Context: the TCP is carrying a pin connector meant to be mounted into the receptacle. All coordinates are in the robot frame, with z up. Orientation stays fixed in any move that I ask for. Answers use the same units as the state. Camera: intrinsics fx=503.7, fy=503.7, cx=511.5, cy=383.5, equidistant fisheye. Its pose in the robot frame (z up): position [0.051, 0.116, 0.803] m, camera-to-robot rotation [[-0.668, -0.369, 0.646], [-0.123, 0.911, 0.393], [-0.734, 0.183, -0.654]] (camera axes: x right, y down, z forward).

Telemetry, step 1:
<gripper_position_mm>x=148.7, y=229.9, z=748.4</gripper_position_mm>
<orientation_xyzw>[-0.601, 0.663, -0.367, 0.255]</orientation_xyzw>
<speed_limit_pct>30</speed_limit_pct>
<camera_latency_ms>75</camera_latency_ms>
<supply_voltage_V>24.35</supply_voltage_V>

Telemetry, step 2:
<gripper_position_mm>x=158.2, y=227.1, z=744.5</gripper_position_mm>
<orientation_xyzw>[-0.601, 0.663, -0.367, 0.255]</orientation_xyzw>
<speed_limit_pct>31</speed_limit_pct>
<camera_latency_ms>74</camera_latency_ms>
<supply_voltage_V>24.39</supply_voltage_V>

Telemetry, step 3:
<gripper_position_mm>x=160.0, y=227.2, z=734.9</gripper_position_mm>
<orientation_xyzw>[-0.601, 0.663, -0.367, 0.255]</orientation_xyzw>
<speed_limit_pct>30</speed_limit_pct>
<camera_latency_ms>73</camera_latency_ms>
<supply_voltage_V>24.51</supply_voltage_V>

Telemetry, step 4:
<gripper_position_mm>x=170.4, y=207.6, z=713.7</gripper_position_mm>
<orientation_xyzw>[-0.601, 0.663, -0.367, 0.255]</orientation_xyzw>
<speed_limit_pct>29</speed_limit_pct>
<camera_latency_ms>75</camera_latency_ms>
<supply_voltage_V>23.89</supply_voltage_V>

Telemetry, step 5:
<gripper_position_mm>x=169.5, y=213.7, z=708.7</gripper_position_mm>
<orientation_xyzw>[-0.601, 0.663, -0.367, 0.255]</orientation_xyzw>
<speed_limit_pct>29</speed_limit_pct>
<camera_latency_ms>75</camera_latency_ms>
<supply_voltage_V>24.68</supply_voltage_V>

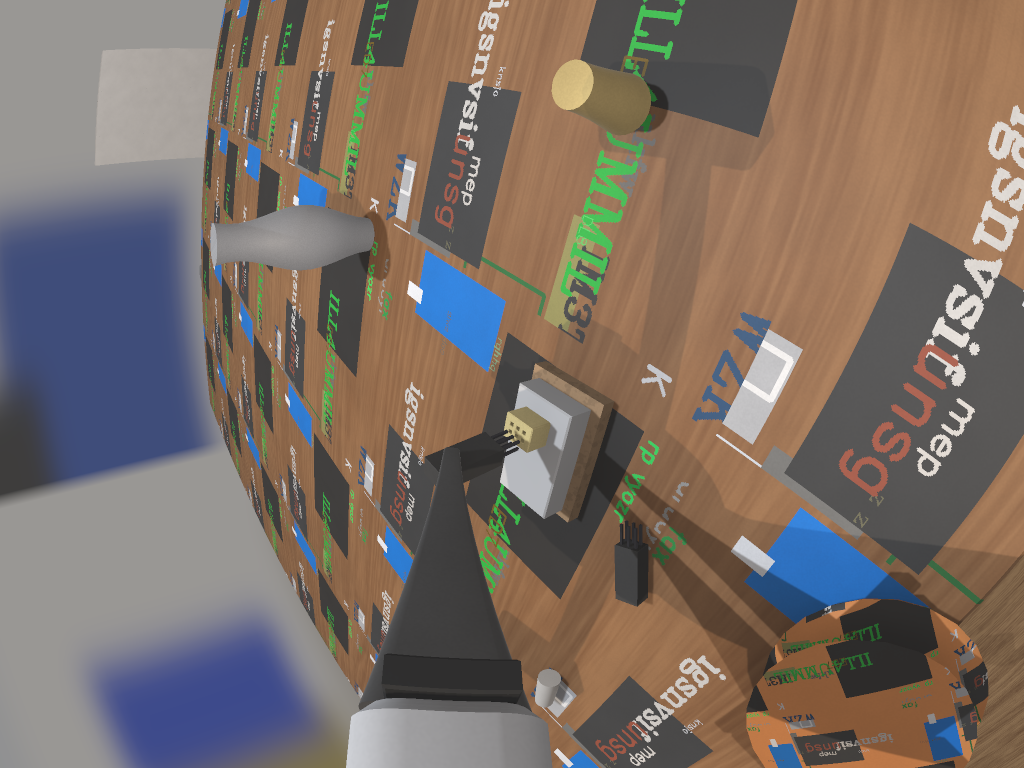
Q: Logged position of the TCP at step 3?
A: x=160.0, y=227.2, z=734.9
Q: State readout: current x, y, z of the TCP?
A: x=169.5, y=213.7, z=708.7
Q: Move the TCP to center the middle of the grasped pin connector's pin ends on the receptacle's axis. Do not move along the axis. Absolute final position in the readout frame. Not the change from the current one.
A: x=170.7, y=211.9, z=708.7
